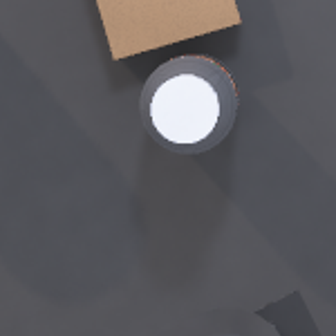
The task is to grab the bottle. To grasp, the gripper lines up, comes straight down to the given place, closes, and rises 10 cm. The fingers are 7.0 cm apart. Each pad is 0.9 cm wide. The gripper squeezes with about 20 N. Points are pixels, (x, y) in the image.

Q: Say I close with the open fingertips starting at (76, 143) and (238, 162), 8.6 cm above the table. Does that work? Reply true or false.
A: false
